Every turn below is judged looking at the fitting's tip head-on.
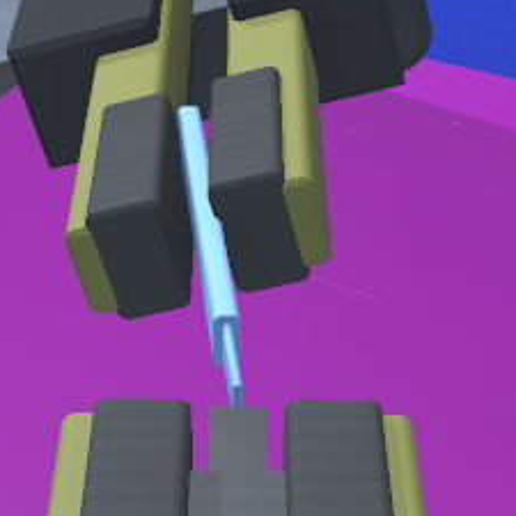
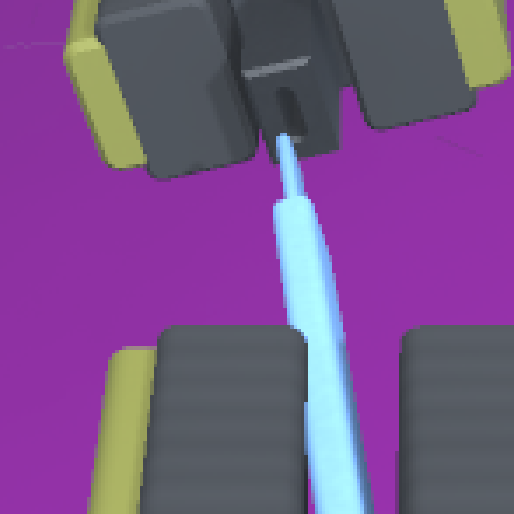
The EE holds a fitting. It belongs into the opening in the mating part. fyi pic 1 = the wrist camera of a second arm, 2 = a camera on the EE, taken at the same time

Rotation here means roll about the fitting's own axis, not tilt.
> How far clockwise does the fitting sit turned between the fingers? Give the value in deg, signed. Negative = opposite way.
16
